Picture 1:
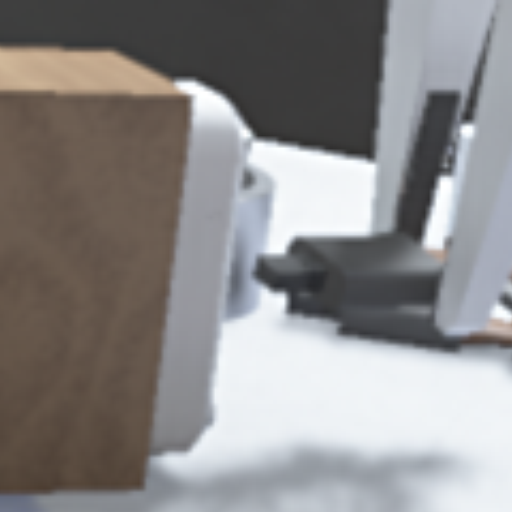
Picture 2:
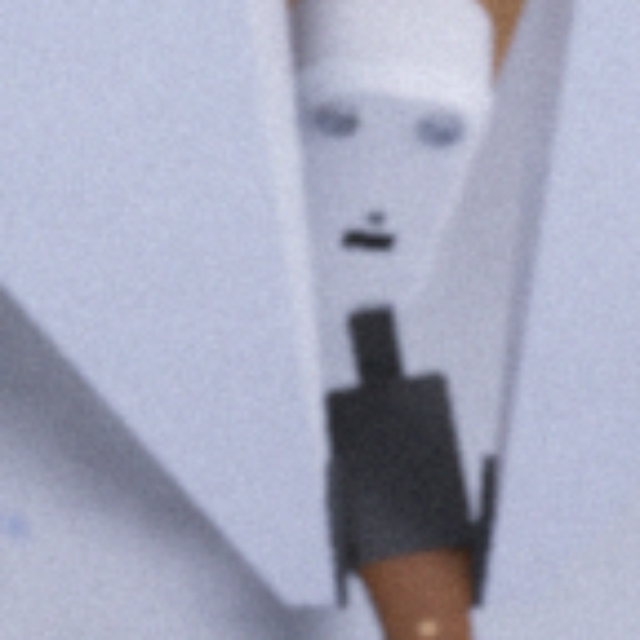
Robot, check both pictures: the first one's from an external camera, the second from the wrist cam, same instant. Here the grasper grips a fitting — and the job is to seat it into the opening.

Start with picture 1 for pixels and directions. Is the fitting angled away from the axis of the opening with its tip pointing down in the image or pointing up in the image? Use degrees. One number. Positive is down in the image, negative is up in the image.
+2
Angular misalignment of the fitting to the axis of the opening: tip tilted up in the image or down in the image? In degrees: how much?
2° down
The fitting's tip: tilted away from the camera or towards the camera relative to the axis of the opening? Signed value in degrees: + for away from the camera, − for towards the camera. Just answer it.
-11
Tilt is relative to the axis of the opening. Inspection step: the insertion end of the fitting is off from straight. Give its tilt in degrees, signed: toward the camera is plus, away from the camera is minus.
11°
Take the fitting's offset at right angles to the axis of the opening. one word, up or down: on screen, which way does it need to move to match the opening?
down
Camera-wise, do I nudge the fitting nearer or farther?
farther
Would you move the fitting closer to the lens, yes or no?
No
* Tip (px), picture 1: (264, 274)
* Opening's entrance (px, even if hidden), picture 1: (190, 295)
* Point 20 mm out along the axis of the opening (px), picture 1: (331, 295)
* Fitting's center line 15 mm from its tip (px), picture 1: (355, 271)
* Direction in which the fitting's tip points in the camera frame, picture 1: [-0.79, 0.03, -0.61]
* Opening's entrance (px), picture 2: (368, 241)
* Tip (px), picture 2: (369, 315)
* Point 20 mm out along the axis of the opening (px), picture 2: (366, 421)
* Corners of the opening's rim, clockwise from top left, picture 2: (345, 228), (397, 234), (391, 253), (339, 248)
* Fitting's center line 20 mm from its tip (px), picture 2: (404, 504)
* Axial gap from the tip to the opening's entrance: 9.8 mm
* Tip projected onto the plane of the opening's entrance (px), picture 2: (370, 226)
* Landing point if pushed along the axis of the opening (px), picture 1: (194, 274)
